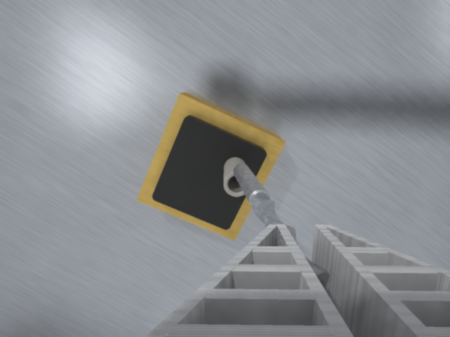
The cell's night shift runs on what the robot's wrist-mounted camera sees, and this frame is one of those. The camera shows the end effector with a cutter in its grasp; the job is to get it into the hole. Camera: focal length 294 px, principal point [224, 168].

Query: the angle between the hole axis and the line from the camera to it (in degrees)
19

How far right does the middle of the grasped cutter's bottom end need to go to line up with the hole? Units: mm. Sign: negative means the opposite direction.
-2.8

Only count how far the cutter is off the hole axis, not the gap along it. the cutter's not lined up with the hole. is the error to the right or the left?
to the right

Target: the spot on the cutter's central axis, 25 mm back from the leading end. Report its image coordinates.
[252, 188]

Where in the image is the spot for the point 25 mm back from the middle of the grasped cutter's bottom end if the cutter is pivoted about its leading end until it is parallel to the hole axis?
[244, 188]

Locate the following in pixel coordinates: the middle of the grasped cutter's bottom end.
[240, 170]

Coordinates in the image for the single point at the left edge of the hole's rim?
[227, 185]

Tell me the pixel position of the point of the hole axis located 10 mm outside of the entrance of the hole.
[237, 191]

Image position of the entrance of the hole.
[236, 184]

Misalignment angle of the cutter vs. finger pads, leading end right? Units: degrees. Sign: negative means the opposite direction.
-8

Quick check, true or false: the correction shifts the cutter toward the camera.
False

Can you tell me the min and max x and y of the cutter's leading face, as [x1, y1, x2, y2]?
[234, 164, 247, 176]

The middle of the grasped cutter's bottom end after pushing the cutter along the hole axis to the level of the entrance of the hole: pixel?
[240, 169]

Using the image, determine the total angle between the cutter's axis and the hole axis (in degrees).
8
